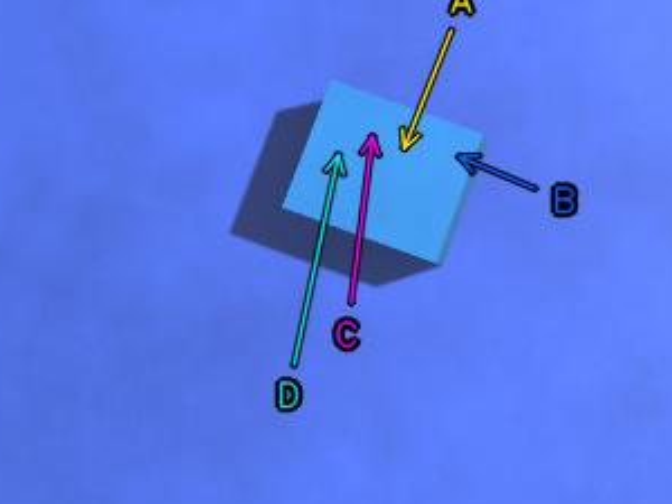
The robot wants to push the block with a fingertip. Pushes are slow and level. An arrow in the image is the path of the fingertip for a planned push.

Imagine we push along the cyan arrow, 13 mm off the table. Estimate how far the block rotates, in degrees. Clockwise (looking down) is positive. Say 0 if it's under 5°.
34
